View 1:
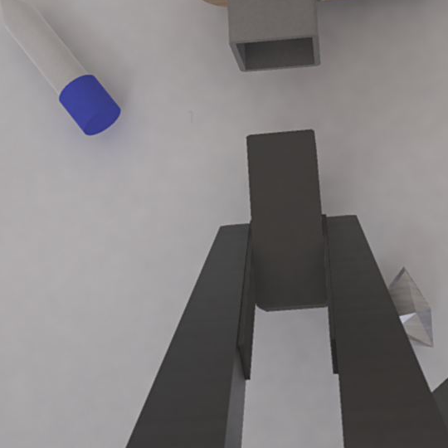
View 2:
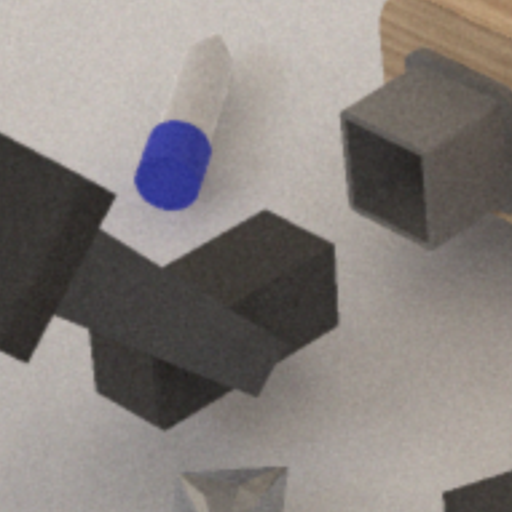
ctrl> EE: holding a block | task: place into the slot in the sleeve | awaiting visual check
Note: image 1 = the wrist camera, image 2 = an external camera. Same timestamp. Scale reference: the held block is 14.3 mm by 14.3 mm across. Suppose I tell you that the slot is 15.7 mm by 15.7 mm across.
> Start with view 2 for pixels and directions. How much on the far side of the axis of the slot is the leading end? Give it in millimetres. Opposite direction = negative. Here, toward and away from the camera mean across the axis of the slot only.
4.0

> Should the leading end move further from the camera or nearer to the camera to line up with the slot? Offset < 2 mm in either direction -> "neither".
nearer

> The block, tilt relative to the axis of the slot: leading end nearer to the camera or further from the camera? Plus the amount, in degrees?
3° further

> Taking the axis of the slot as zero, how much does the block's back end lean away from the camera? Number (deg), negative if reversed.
-3

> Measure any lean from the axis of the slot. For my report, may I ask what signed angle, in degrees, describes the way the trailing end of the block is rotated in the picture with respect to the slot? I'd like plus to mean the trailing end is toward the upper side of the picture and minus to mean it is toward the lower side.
+2°

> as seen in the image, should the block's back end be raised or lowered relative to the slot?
it should be lowered.

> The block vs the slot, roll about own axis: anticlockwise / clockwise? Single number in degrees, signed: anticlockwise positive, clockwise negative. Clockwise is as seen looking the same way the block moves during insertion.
0

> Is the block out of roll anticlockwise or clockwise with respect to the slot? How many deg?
0°
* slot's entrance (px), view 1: [277, 54]
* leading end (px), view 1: [282, 141]
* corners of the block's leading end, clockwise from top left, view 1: [249, 134], [311, 129], [313, 147], [256, 152]
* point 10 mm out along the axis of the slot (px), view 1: [279, 99]
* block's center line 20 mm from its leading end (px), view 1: [289, 231]
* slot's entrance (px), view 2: [387, 181]
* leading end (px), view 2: [305, 265]
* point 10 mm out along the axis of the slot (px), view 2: [339, 211]
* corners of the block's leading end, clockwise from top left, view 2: [271, 211], [335, 244], [338, 319], [276, 286]
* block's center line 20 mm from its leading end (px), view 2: [206, 323]
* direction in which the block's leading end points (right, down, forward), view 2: [0.66, -0.49, 0.56]
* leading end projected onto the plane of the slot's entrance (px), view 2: [388, 211]
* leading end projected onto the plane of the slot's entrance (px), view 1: [278, 63]

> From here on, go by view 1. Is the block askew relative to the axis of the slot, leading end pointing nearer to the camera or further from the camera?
further

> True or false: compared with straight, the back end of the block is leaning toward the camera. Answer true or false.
true
